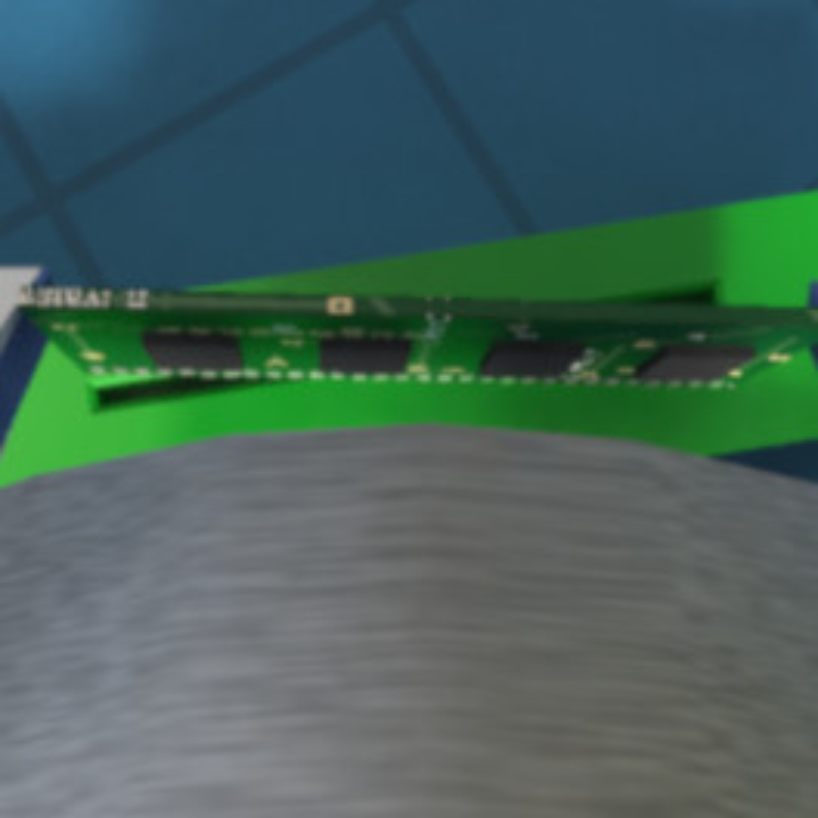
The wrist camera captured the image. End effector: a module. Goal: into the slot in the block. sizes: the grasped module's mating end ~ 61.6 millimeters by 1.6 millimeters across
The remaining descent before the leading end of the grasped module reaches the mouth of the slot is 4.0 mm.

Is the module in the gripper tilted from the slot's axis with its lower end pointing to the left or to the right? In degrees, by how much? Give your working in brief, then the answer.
Lower end at (413, 372)
30 mm back along its center line: (437, 314)
If it were straight, that would be at (411, 336)
The difference has a component of 26.1 px to the right
At about 13.19 px/mm, that's 26.1 / 13.19 = 2.0 mm
Its tail end leans asin(2.0 / 30) = 4° that way, so its lower end points to the left
Answer: left, 4 degrees

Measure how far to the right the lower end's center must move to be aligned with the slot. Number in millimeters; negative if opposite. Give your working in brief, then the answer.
Lower end at (413, 372), slot at (410, 345)
Gap along the axis ≈ 4.0 mm
Pushed straight in, it lands at (414, 375)
Its miss has a component of 3.8 px to the right
Scale that way ≈ 10.19 px/mm
Offset = 3.8 / 10.19 = 0.4 mm
Answer: -0.4

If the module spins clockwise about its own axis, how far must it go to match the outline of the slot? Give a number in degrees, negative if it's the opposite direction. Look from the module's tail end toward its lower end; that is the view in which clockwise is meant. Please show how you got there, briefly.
Across its lower end, its midline runs from (96, 365) to (720, 378)
Matched to the slot, that would run from (96, 420) to (713, 326)
So it's rolled about 10° clockwise
Answer: -10

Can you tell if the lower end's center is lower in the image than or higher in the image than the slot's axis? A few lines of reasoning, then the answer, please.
Lower end at (413, 372), slot at (410, 345)
Gap along the axis ≈ 4.0 mm
Pushed straight in, it lands at (414, 375)
Its miss has a component of 30.0 px toward the bottom of the picture
Scale that way ≈ 10.23 px/mm
Offset = 30.0 / 10.23 = 2.9 mm
Answer: lower

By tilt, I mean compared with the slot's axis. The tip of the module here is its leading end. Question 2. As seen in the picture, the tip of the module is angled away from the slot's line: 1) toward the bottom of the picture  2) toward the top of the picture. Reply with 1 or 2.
1

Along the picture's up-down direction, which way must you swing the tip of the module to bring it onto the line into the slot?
Upward
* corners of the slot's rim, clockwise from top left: (102, 385), (708, 288), (712, 307), (104, 404)
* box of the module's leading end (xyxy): [95, 356, 720, 387]
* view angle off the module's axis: 9 degrees
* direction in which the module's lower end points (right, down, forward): [-0.09, 0.28, 0.95]
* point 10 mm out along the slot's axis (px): (409, 334)
